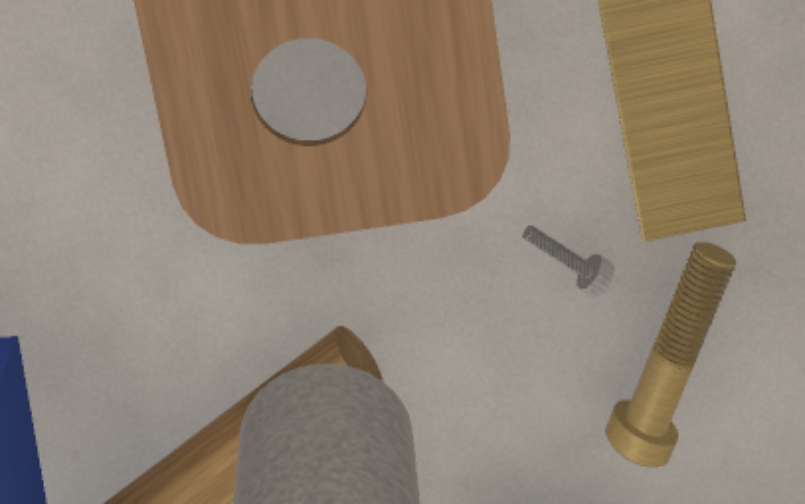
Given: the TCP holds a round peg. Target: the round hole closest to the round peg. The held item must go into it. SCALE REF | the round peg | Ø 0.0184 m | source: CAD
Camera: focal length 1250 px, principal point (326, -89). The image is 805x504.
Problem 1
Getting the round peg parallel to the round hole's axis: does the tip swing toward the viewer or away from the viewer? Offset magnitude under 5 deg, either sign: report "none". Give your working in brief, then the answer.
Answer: Tip at (326, 427)
10 mm back along its center line: (326, 492)
If it were straight, that would be at (326, 492)
The difference has a component of 0.0 px toward the viewer
At about 8.55 px/mm, that's 0.0 / 8.55 = 0.0 mm
Its tail end leans asin(0.0 / 10) = 0° that way
Answer: none
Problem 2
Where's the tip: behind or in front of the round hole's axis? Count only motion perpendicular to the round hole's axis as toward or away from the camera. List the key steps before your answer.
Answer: Tip at (326, 427), round hole at (308, 92)
Gap along the axis ≈ 74.0 mm
Pushed straight in, it lands at (326, 138)
Its miss has a component of 44.9 px away from the viewer
Scale that way ≈ 5.65 px/mm
Offset = 44.9 / 5.65 = 7.9 mm
Answer: Behind
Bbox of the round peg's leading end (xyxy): [259, 369, 393, 484]
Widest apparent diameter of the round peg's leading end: 133 px
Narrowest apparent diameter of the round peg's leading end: 115 px
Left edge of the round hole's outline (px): (250, 91)
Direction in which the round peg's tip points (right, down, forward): [0.00, -0.25, 0.97]
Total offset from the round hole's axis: 8.5 mm
